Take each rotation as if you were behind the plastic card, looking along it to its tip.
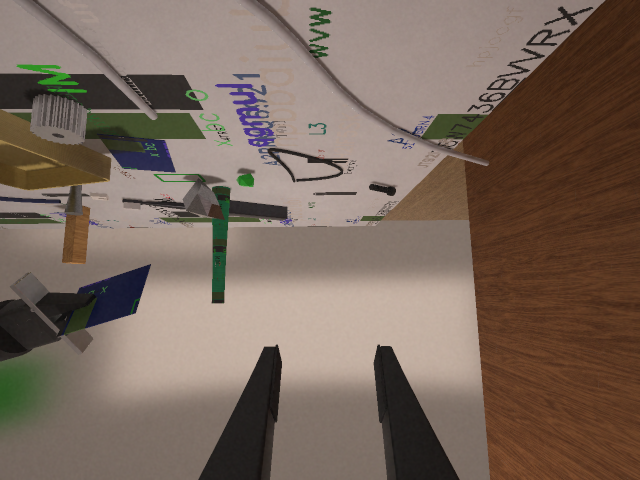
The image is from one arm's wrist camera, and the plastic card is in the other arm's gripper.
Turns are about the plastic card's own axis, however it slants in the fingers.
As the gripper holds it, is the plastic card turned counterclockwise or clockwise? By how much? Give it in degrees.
Clockwise, 18 deg
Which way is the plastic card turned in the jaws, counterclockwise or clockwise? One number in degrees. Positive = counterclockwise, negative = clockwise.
-18
